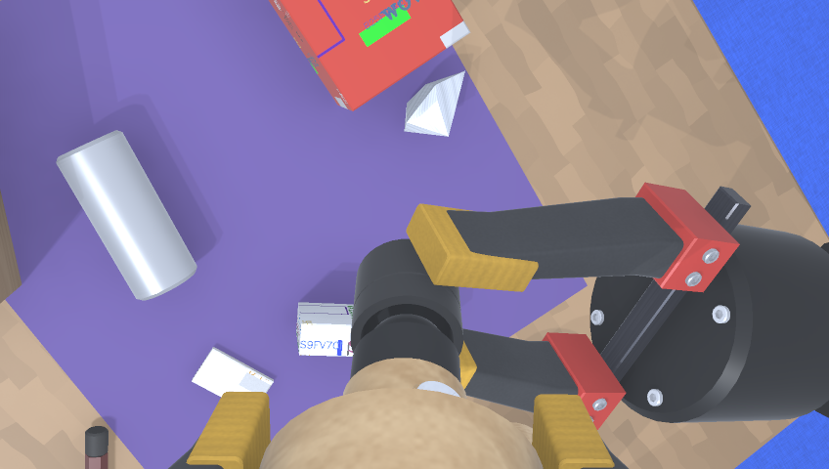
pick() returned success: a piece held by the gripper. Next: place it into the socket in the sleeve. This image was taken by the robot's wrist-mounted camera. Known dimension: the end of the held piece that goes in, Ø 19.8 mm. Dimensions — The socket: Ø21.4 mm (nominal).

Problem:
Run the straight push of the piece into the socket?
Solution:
Yes. It's lined up and straight, so push it straight in.

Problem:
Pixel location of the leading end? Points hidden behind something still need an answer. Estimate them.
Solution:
x=406, y=340

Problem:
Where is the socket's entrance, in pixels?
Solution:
x=406, y=341

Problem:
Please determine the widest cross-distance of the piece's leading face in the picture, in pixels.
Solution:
69

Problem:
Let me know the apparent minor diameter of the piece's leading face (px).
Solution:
51

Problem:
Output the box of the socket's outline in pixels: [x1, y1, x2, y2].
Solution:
[360, 303, 453, 375]

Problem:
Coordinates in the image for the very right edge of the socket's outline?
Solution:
x=453, y=341

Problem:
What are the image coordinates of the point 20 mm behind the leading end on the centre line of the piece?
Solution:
x=404, y=405

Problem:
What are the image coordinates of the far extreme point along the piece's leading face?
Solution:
x=406, y=365

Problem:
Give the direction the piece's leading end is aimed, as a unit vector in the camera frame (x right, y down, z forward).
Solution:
[0.01, -0.56, 0.83]

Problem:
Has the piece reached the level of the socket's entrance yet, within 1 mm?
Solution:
yes

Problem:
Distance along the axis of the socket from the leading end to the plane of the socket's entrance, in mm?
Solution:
0.4 mm

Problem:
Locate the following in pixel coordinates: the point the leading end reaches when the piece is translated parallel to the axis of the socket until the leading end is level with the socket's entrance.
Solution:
x=406, y=339

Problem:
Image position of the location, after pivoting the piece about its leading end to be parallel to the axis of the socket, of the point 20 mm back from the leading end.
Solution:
x=406, y=403
